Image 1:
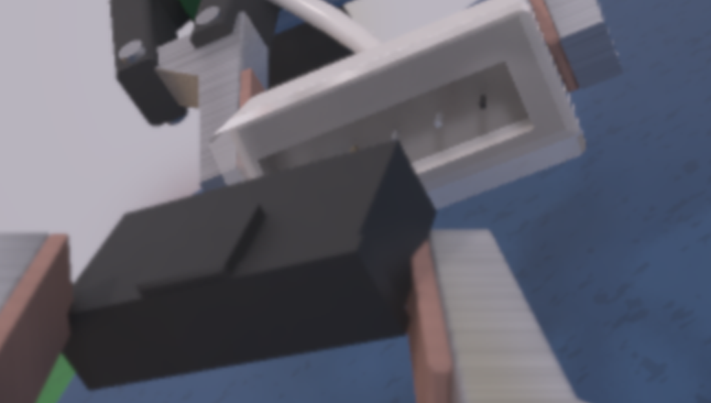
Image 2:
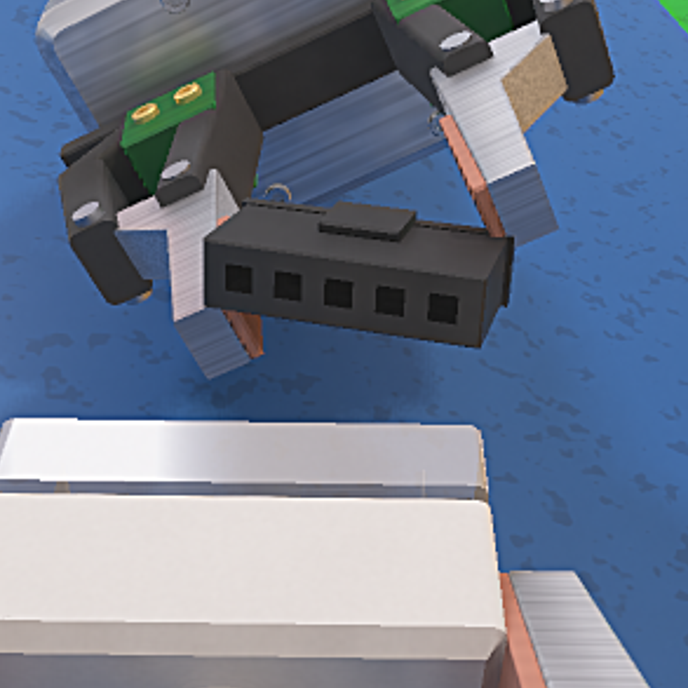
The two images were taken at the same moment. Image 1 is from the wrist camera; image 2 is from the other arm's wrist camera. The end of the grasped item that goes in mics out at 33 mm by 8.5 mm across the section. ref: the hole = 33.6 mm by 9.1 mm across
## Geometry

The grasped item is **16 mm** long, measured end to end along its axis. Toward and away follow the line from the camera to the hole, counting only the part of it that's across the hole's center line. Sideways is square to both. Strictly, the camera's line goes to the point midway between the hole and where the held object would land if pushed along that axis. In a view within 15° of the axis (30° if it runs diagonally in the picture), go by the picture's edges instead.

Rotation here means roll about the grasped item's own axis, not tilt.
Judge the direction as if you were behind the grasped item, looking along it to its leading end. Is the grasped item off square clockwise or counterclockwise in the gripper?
counterclockwise
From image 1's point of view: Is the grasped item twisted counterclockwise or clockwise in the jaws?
counterclockwise
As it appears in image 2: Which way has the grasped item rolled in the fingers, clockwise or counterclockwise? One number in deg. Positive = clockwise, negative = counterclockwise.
+28
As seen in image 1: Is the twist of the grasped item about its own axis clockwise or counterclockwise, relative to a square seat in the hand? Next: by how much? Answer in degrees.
counterclockwise, 28 deg
